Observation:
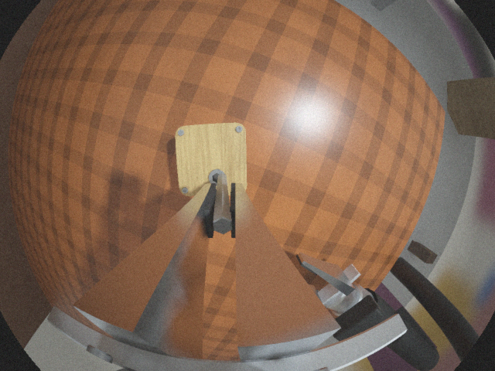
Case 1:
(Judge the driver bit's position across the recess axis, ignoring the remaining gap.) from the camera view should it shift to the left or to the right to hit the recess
to the left
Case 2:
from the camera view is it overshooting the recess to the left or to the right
to the right
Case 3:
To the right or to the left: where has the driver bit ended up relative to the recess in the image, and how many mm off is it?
To the right, 4.5 mm
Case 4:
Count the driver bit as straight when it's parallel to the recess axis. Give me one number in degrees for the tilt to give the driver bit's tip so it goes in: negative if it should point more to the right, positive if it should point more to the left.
-4°
